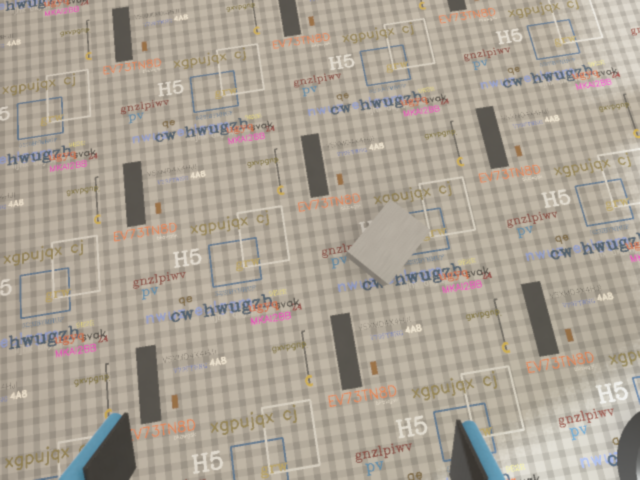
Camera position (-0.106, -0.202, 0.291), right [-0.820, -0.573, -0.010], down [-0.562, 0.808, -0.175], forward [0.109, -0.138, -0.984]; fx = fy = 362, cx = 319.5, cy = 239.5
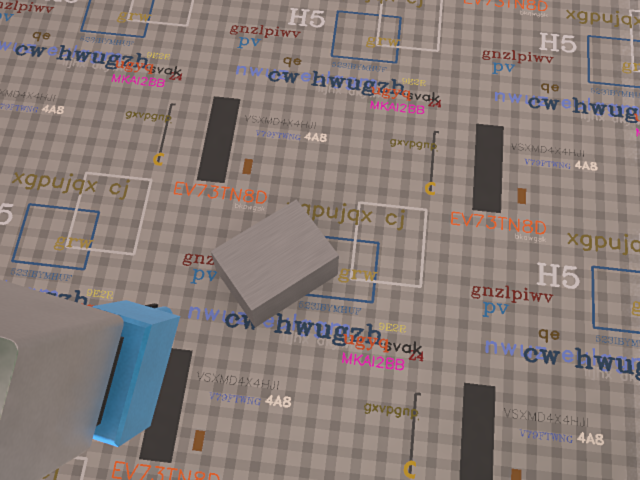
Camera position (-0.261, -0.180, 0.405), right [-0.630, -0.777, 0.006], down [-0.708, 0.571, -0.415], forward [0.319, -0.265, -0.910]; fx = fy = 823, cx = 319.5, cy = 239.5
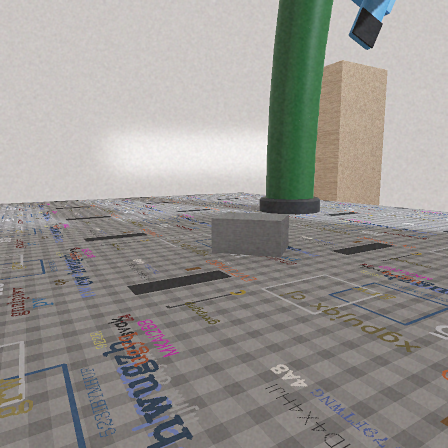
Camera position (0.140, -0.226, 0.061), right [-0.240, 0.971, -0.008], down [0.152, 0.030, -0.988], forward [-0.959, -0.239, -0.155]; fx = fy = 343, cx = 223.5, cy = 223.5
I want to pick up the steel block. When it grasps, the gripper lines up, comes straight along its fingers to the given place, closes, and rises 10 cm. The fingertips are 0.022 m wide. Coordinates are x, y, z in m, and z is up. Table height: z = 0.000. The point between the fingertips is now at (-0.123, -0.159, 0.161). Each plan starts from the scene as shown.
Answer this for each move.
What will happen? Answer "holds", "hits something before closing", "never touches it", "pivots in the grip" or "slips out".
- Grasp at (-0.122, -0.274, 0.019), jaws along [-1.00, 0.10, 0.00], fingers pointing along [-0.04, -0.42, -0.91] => holds
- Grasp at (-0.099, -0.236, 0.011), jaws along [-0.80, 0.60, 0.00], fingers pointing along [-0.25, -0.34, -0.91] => slips out
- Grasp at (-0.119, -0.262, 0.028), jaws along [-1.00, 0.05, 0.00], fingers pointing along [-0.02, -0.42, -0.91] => holds
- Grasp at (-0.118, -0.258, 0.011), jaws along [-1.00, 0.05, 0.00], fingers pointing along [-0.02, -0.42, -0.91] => holds
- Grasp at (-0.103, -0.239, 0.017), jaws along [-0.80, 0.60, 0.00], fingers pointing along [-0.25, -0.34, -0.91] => slips out
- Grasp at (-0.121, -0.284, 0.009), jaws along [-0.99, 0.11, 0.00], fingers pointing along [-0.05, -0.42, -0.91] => holds
